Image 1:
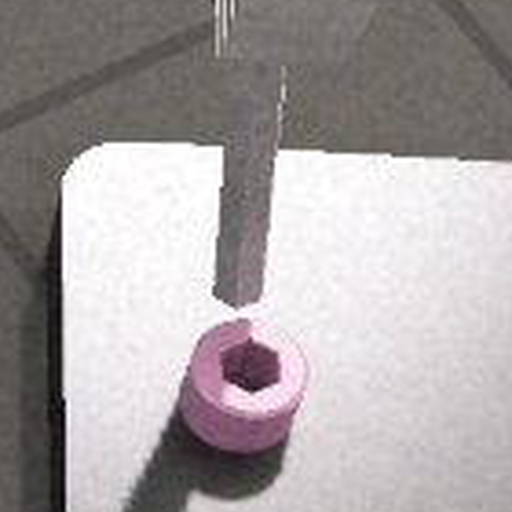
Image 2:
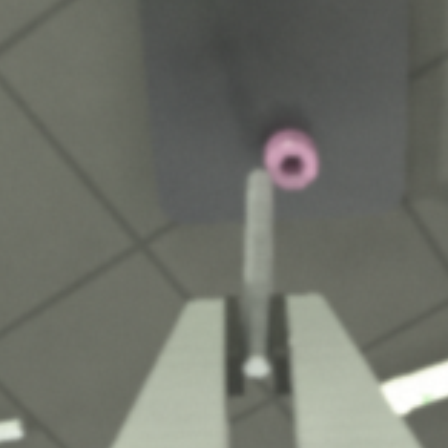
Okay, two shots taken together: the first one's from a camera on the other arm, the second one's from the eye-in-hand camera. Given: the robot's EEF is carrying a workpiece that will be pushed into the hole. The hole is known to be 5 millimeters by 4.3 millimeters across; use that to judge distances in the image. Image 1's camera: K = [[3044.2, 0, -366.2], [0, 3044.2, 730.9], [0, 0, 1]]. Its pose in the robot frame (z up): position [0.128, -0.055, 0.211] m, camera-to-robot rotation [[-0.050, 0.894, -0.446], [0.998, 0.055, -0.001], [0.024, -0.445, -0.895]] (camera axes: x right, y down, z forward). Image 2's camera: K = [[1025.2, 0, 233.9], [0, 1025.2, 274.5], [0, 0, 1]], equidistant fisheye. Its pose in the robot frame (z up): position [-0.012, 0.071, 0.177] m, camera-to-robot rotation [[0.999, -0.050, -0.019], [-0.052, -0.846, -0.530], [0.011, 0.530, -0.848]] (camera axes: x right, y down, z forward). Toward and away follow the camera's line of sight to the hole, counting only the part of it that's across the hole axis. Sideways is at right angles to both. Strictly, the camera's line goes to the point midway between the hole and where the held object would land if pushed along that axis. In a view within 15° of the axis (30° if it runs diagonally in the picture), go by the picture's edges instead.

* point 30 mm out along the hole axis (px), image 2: (304, 253)
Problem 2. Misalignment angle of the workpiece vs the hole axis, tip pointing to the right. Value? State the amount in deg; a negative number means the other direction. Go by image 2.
+3.3
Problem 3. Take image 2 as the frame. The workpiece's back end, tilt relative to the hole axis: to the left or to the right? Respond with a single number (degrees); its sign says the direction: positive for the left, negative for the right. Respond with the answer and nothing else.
+3.3
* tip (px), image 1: (238, 289)
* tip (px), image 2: (260, 178)
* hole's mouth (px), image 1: (250, 365)
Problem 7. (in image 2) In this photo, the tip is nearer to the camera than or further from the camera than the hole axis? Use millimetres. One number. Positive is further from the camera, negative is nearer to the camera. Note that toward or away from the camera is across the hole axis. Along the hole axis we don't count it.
+0.7
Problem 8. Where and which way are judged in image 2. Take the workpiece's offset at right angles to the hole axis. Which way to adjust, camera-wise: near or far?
Near.
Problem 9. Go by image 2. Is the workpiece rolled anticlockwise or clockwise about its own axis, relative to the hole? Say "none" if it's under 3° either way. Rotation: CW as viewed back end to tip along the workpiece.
clockwise
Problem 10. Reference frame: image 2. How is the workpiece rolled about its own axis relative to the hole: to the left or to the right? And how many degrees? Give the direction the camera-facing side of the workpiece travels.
10.3° right
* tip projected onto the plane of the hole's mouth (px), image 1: (233, 302)
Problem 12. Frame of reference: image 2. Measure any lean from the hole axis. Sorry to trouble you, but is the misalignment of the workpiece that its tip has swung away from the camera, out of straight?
No
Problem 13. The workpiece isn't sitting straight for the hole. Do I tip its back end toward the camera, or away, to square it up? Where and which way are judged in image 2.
Toward
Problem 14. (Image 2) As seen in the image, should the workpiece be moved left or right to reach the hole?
Right
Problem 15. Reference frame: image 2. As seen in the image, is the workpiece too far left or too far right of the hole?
Too far left
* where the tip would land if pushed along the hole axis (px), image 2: (260, 173)
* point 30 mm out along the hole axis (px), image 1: (340, 123)
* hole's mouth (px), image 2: (292, 166)
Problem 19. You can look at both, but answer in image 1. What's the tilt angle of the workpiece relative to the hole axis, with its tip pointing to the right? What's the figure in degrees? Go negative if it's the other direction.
+8.8
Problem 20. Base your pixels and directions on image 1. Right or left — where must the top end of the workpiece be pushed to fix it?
It must be pushed to the right.
